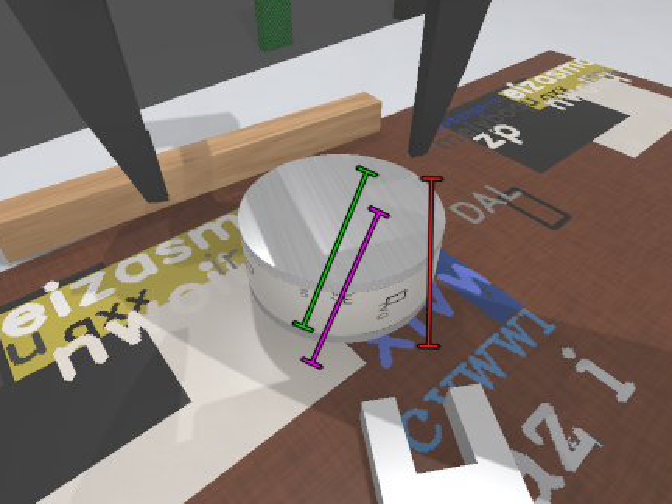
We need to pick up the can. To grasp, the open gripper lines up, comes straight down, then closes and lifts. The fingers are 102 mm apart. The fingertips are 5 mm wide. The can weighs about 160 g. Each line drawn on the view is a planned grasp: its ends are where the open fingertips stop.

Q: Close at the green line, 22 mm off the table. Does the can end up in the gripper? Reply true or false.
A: true
